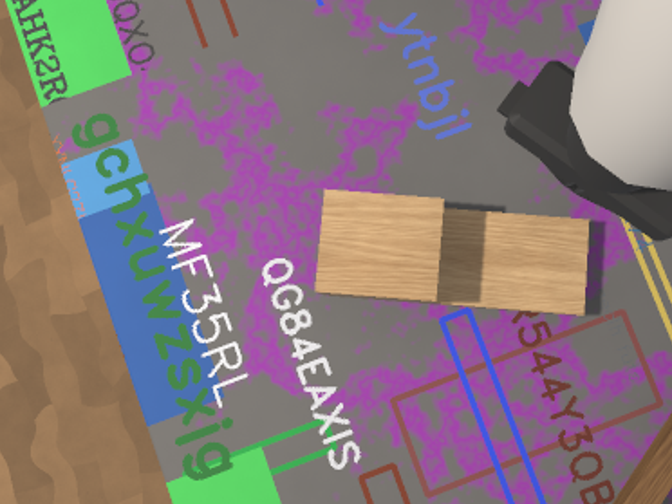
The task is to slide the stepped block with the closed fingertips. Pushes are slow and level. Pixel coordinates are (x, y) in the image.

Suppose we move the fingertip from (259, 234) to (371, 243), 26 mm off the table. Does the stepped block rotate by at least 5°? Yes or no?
No
